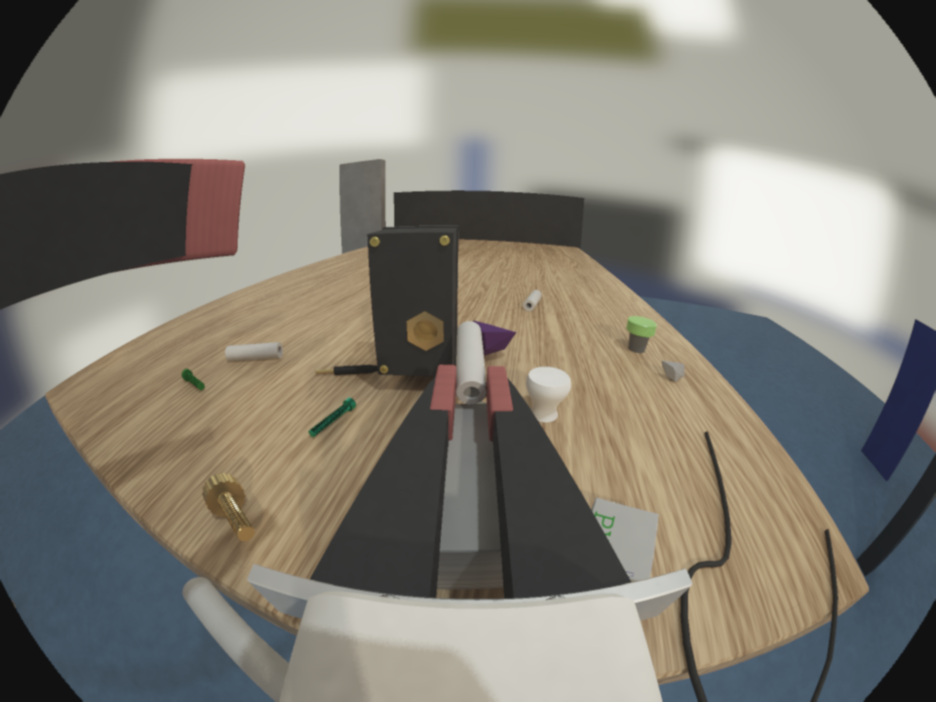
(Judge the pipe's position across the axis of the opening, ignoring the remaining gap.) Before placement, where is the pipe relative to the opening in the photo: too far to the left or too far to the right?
It's too far to the right.
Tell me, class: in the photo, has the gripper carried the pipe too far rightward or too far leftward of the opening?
It has carried it too far rightward.
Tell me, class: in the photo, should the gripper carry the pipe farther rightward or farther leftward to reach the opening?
It should carry it farther leftward.
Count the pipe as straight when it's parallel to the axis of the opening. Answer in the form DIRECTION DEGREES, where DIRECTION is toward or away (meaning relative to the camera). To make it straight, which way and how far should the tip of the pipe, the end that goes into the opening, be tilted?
away 7
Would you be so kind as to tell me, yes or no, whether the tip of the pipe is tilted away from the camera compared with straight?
No
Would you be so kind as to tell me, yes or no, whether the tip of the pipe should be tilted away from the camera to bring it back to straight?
Yes
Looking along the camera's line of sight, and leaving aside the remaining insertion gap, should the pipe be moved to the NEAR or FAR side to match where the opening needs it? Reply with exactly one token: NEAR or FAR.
FAR
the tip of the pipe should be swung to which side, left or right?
right
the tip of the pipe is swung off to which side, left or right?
left
